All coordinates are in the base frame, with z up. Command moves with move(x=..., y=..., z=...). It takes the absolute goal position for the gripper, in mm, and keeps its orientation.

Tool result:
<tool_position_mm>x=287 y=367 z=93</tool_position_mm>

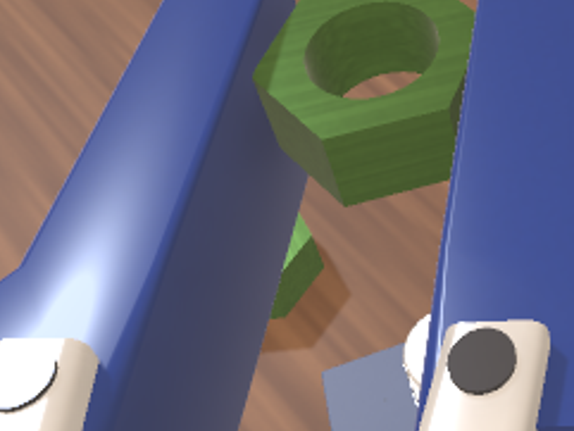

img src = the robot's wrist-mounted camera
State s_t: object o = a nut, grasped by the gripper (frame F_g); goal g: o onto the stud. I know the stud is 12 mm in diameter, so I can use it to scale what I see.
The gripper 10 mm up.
move(x=287, y=367, z=103)
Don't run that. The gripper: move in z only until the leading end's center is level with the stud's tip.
move(x=287, y=367, z=53)
